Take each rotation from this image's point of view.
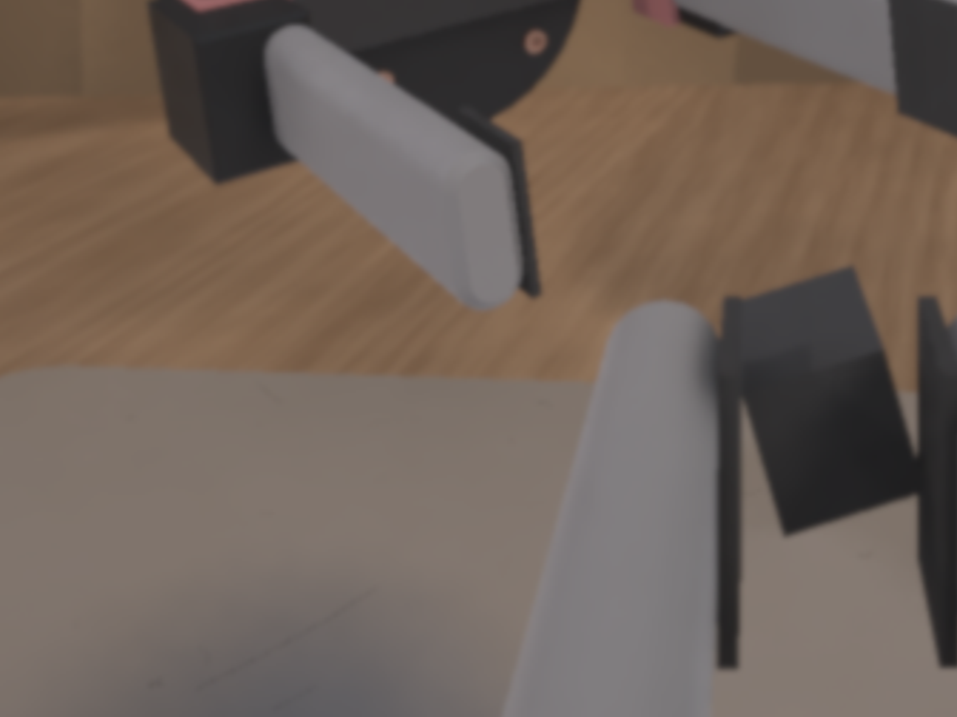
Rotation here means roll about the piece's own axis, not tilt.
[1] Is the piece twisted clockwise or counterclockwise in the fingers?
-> Counterclockwise
